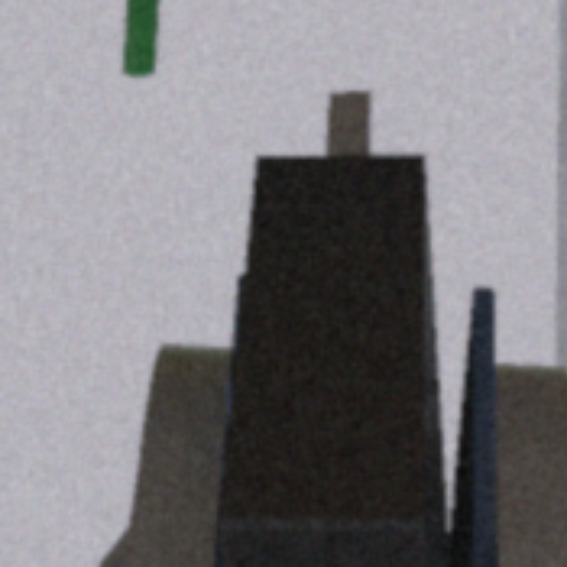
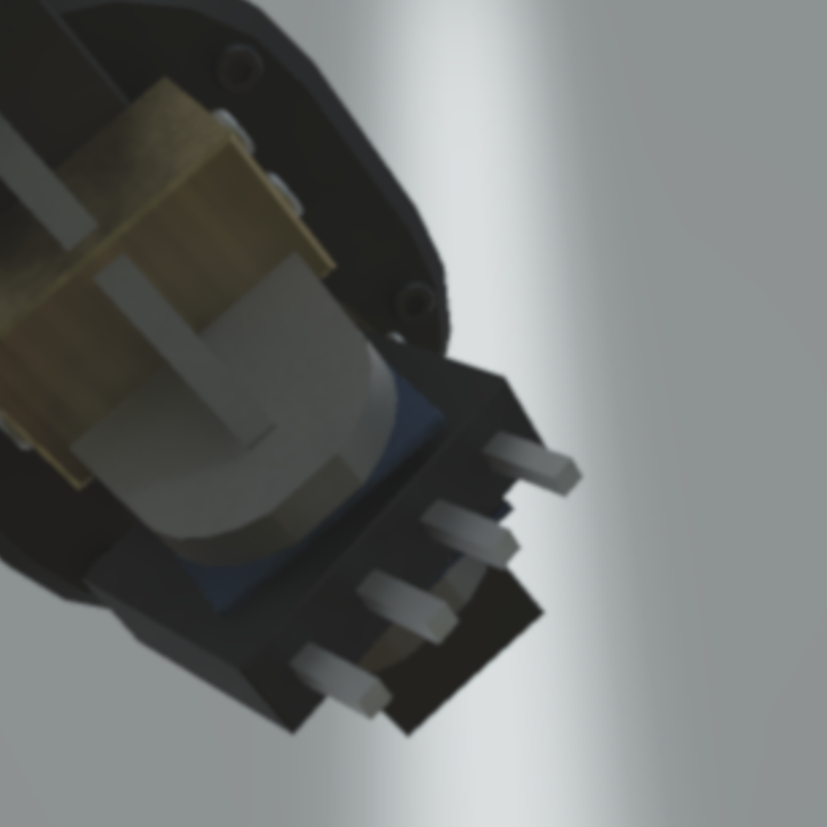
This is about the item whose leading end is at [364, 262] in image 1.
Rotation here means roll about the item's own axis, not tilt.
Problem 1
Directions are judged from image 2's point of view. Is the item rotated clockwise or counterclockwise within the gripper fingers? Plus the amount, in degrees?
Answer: clockwise, 5.1 deg
